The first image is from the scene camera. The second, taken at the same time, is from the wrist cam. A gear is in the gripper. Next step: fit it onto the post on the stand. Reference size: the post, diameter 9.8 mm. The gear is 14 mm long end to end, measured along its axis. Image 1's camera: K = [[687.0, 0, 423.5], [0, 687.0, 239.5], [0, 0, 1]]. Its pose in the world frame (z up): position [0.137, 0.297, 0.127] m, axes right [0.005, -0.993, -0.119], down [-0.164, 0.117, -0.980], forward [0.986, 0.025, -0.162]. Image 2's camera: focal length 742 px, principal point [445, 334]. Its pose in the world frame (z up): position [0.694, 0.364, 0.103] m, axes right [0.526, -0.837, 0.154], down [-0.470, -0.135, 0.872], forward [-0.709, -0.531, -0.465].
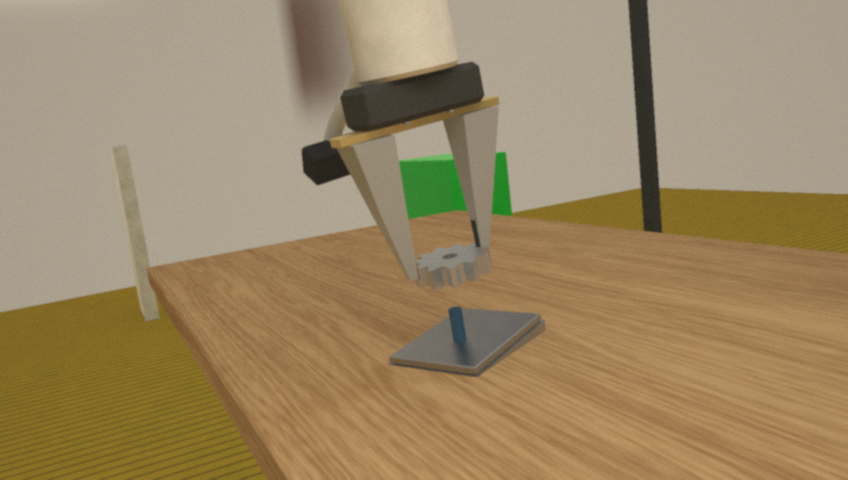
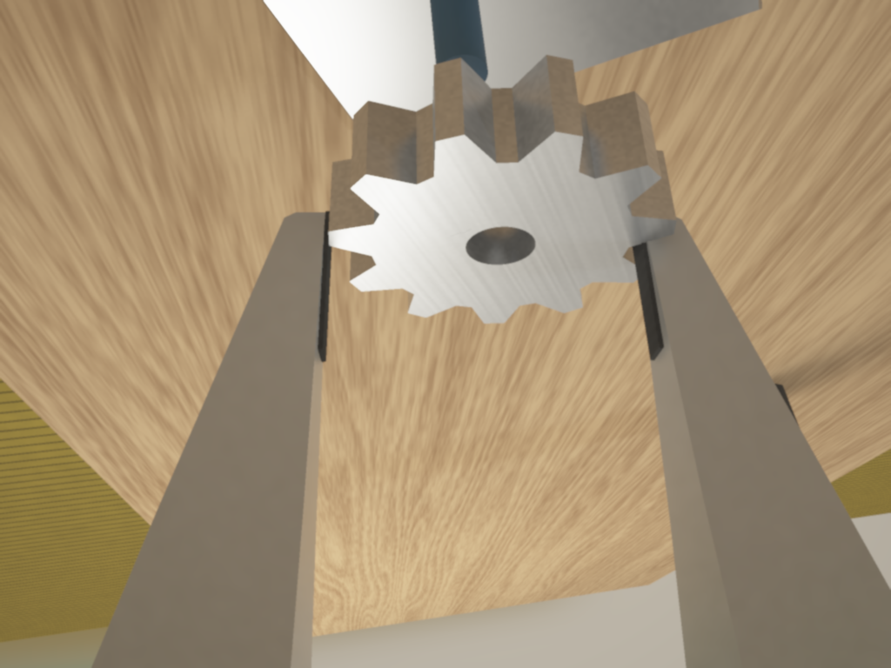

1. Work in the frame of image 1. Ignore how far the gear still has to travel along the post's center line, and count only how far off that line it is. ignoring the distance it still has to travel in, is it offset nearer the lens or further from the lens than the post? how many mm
further from the lens, 1.9 mm

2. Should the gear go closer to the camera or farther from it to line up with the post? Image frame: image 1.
Closer

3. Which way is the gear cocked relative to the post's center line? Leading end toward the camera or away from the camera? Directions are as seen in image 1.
away

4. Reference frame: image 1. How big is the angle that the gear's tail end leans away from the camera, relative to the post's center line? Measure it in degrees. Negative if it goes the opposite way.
-1.7

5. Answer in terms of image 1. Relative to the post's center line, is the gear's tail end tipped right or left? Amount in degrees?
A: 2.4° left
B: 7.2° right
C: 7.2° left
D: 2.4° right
A

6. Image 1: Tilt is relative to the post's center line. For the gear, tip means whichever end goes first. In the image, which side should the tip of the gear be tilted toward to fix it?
Left
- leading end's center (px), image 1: [453, 274]
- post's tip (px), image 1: [454, 308]
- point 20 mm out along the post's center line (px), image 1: [450, 282]
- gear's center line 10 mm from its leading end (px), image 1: [450, 261]
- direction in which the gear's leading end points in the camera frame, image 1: [0.21, 0.94, 0.26]
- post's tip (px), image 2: [462, 74]
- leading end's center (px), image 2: [496, 178]
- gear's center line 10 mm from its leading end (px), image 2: [499, 226]
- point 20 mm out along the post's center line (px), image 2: [472, 157]
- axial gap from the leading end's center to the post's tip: 25.0 mm
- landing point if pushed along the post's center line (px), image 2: [482, 74]
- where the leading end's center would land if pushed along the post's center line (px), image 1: [459, 307]
